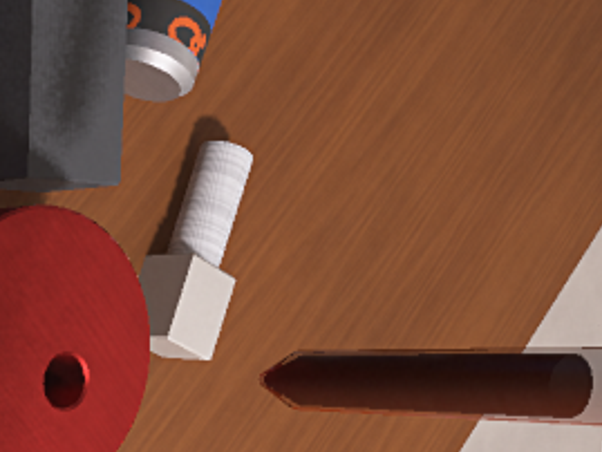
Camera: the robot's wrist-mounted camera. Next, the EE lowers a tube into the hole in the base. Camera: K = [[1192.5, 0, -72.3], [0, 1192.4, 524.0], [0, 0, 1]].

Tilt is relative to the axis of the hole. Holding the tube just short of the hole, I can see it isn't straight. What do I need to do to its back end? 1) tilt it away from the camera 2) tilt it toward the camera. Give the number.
1

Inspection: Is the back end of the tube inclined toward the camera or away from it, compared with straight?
The back end is inclined 9.1° toward the camera.

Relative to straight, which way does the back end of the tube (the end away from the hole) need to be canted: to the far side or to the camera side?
Far side

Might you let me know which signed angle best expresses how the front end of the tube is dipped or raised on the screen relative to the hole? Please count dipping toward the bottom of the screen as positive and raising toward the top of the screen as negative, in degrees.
+2.2°

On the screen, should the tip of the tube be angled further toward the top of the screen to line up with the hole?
Yes

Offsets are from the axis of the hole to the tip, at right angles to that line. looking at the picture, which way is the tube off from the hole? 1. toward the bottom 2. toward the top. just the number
2

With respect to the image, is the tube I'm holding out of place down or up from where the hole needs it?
up

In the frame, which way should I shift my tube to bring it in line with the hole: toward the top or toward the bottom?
bottom
